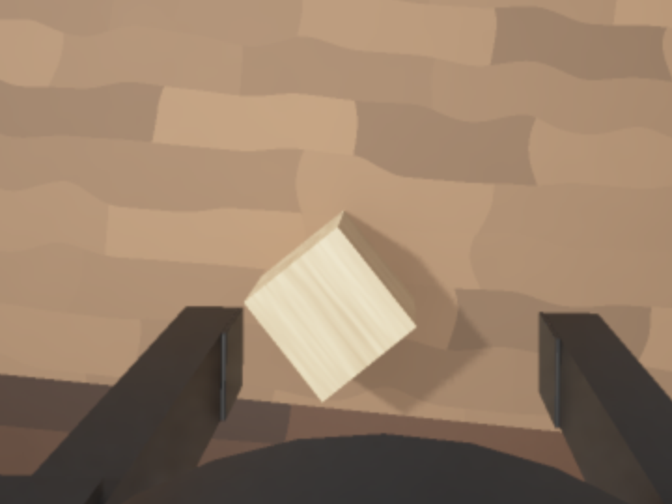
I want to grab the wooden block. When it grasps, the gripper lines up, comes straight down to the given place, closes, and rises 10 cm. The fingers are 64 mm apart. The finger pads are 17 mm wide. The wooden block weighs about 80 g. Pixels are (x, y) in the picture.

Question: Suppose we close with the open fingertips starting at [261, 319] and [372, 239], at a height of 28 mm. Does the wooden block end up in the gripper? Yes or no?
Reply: Yes
